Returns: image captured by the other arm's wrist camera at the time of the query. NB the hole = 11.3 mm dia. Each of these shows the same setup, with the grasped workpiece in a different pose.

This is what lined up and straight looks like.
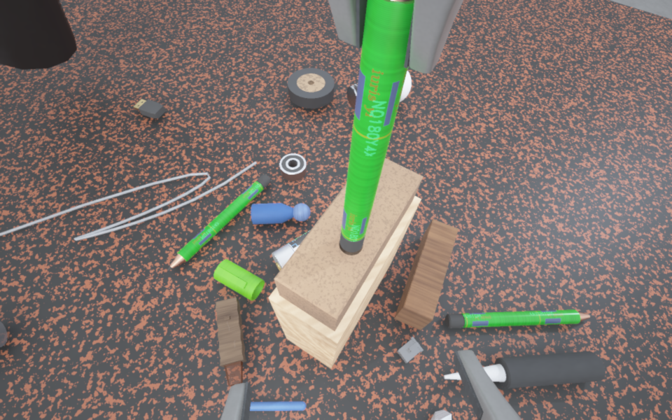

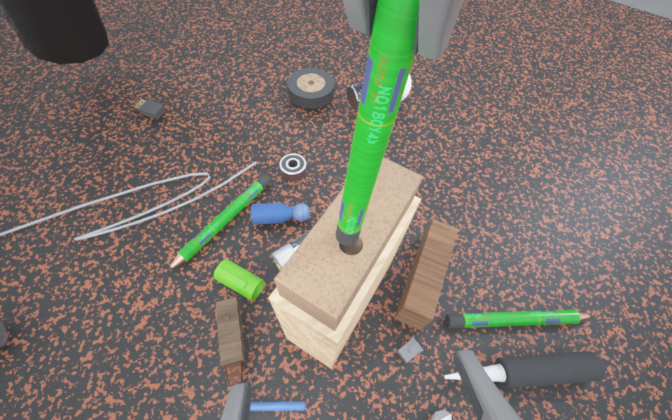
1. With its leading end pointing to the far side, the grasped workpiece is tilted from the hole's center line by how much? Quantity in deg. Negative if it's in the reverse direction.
-2
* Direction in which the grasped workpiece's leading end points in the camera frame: [-0.09, 0.54, 0.84]
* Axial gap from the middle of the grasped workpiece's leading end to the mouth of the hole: 1.7 mm

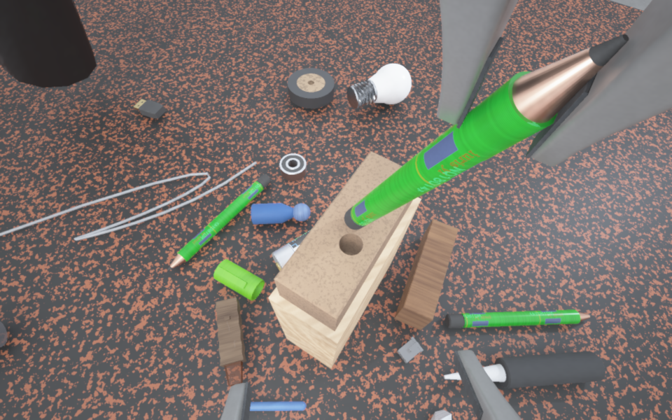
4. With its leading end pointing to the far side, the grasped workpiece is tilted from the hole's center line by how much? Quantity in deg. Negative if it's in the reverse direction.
16
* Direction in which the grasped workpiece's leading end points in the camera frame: [-0.25, 0.22, 0.94]
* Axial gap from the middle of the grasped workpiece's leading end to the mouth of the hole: 1.8 mm

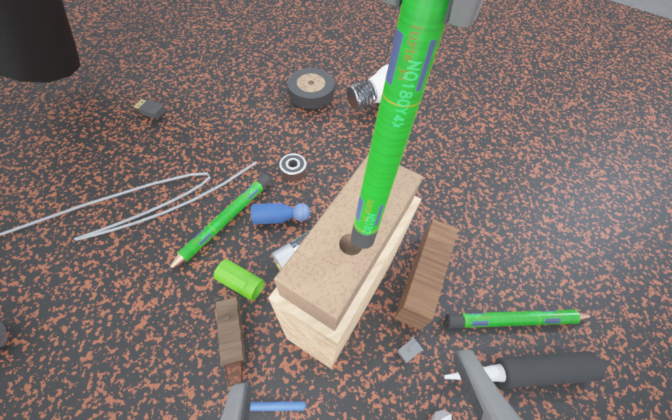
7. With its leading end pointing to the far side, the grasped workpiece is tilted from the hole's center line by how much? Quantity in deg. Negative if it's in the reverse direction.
-7
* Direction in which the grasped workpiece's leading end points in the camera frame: [-0.09, 0.61, 0.79]
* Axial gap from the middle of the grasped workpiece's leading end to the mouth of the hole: 6.1 mm

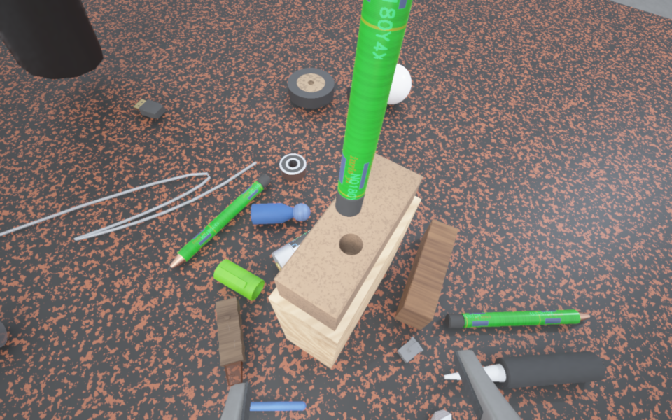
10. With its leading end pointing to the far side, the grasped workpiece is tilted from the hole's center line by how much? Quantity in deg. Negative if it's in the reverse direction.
-5
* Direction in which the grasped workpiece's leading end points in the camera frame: [-0.09, 0.59, 0.80]
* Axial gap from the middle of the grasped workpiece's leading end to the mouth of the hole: 24.4 mm

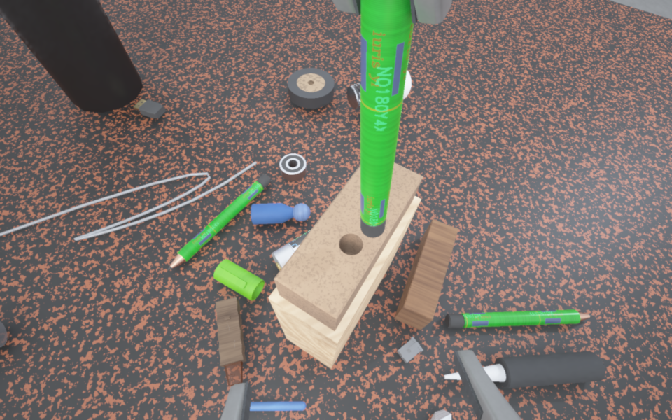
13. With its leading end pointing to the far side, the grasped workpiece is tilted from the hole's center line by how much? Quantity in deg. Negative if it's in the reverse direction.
3
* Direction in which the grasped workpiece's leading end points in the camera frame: [0.06, 0.50, 0.86]
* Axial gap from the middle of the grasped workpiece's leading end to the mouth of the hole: 10.0 mm
